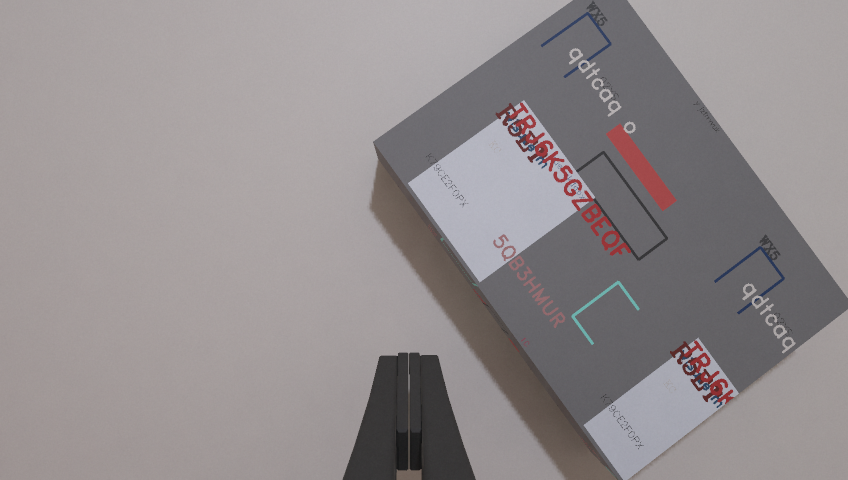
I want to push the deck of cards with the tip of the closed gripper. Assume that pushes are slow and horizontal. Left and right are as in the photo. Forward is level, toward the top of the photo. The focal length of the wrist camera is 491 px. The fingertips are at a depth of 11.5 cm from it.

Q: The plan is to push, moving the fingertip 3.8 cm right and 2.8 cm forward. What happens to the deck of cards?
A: It slides along with almost no turn.
